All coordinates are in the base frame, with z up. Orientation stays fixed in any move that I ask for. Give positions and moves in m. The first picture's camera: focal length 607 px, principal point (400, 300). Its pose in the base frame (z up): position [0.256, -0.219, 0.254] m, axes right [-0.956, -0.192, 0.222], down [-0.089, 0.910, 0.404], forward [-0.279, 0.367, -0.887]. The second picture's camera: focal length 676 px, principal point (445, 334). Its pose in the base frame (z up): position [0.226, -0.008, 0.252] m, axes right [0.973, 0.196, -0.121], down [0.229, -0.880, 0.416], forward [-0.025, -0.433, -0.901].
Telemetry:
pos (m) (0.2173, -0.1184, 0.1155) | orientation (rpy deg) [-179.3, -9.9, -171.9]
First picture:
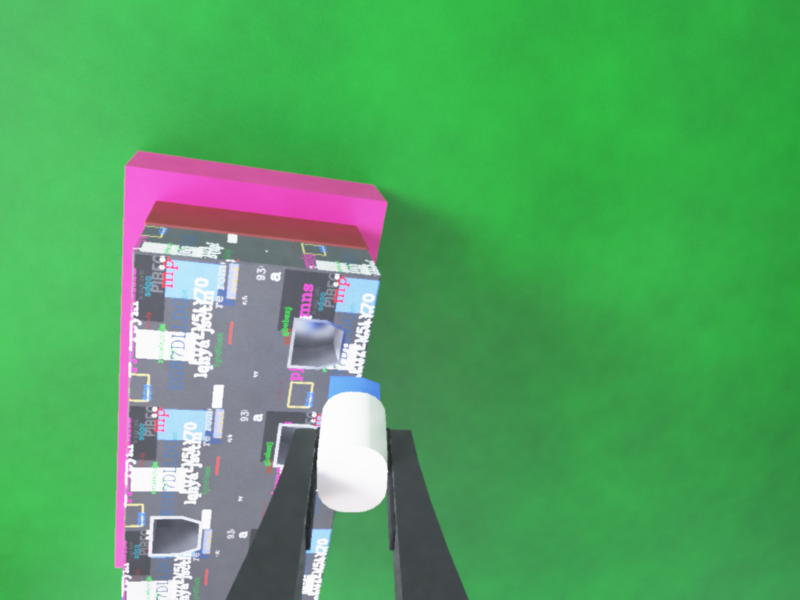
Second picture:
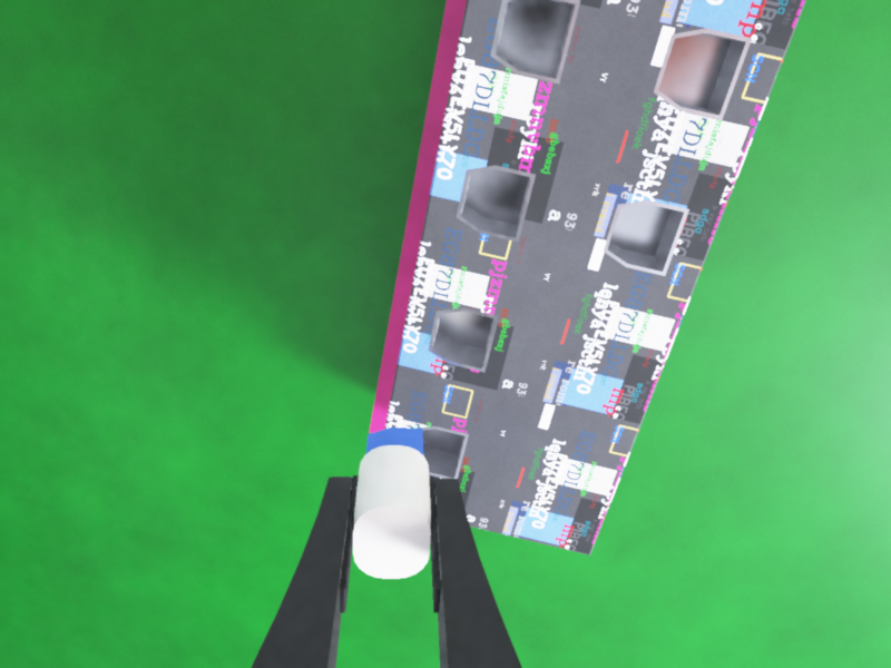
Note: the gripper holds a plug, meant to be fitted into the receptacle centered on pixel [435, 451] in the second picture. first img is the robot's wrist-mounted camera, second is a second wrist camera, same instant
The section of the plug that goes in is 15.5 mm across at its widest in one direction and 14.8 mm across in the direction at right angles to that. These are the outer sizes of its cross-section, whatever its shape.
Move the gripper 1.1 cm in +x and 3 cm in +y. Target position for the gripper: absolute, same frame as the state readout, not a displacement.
(0.2283, -0.0884, 0.1155)
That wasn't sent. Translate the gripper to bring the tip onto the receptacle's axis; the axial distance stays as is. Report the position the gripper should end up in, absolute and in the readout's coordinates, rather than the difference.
(0.2283, -0.1272, 0.1155)
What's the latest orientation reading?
[-179.3, -9.9, -171.9]
